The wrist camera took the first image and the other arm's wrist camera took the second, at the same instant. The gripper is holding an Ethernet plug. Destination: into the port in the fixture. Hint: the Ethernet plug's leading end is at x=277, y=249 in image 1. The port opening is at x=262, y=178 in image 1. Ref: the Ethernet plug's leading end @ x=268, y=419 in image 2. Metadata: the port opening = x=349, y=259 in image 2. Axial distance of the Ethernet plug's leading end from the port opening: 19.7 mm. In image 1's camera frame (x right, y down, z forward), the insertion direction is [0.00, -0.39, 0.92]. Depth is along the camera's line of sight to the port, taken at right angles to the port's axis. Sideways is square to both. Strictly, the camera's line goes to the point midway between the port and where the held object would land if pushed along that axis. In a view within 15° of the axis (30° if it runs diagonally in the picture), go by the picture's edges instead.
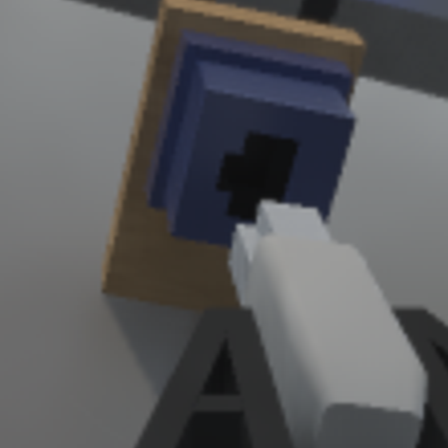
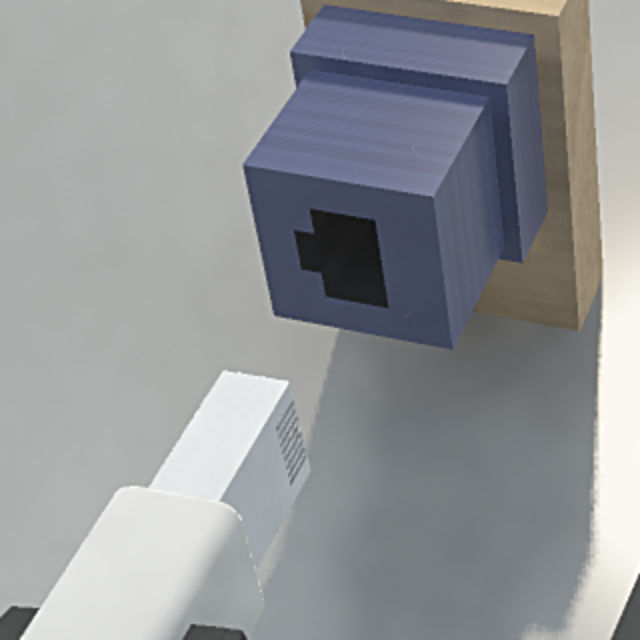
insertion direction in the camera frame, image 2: [0.28, -0.58, 0.77]
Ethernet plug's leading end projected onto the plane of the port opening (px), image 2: x=352, y=276
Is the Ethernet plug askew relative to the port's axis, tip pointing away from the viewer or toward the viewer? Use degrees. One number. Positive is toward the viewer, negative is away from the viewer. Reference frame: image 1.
-1
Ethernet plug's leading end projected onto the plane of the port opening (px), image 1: x=258, y=195
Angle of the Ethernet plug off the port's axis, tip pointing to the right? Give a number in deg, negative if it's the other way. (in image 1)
-1
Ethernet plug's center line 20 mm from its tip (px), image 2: x=166, y=592
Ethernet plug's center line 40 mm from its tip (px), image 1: x=338, y=401
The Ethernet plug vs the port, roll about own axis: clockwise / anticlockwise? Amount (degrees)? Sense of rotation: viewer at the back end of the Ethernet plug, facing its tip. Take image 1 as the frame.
anticlockwise, 2°
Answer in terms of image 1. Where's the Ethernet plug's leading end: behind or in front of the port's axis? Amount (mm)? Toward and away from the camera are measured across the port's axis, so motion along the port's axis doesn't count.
behind, 1.9 mm
